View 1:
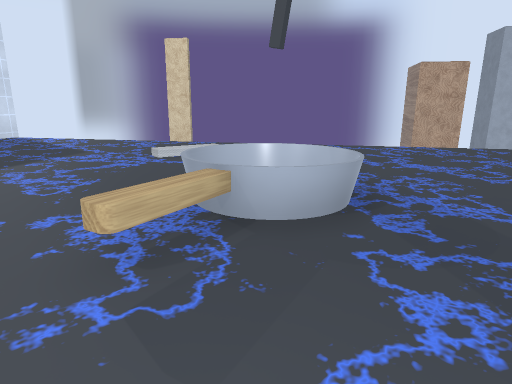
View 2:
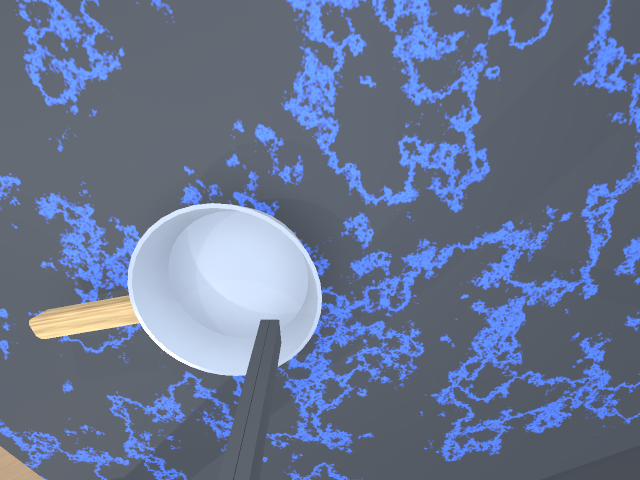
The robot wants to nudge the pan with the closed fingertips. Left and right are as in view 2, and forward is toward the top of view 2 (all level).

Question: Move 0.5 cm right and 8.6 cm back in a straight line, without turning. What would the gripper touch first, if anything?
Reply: Nothing
